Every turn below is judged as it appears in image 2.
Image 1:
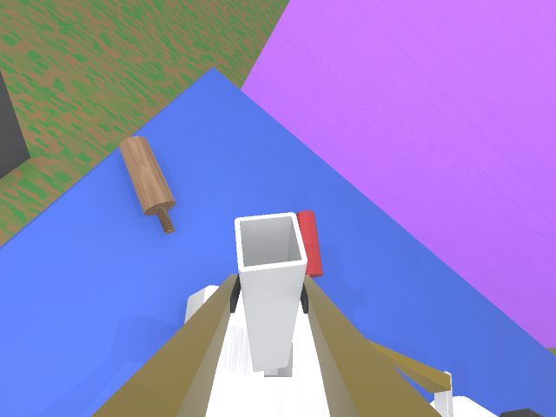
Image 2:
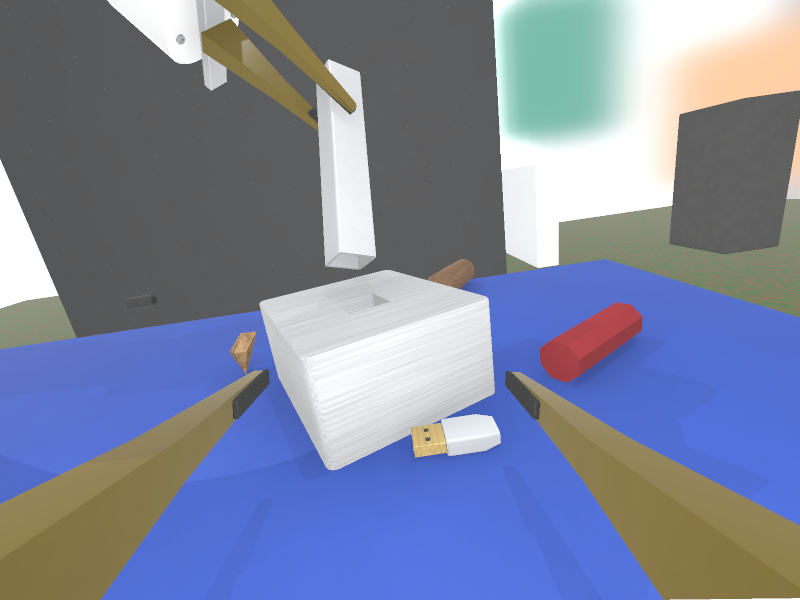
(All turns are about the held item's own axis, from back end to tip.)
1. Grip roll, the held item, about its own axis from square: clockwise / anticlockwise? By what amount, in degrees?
Clockwise, 8°

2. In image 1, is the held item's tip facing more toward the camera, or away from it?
Away
